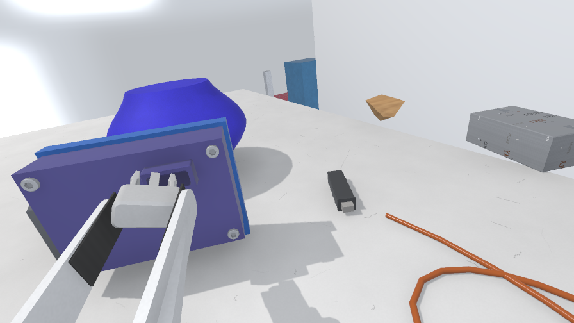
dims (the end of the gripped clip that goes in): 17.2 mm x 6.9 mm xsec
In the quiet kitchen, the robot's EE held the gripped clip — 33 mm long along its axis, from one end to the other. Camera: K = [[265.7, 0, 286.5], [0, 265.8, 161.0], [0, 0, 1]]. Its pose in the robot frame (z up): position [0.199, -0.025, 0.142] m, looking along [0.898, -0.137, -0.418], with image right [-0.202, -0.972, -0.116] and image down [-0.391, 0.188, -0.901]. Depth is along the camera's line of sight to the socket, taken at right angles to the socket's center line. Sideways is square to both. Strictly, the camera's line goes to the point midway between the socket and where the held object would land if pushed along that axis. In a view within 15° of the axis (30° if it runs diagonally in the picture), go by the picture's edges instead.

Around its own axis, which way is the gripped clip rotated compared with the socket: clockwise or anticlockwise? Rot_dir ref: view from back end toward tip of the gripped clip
clockwise
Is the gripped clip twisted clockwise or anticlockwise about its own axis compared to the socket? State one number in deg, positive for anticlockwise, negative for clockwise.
-21
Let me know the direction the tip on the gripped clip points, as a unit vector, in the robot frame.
[0.98, 0.18, -0.05]
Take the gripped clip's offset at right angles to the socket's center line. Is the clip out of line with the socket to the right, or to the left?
left
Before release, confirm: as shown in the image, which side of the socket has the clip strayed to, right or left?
Left
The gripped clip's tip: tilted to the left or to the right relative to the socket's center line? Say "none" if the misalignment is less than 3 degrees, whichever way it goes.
left
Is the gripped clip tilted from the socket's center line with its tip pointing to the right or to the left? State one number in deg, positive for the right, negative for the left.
-7
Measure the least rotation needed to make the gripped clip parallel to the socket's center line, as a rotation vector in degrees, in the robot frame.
[0, -3, -11]
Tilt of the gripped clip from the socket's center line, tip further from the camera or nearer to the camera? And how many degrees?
further, 9 degrees
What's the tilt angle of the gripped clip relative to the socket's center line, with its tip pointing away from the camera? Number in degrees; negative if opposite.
9
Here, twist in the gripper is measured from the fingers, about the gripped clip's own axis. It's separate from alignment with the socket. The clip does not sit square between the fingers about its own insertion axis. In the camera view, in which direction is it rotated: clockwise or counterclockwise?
Clockwise
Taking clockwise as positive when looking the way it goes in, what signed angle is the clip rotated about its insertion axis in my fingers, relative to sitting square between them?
19°
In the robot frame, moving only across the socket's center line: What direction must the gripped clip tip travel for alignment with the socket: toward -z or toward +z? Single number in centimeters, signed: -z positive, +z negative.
0.34
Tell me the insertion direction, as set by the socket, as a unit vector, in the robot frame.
[1.00, 0.00, 0.00]
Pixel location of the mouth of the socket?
(168, 181)
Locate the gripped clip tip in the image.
(155, 179)
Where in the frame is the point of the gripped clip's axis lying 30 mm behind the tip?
(149, 211)
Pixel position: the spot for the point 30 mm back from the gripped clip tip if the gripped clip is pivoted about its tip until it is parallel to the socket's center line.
(133, 219)
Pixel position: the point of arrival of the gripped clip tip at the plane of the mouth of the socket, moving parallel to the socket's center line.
(156, 177)
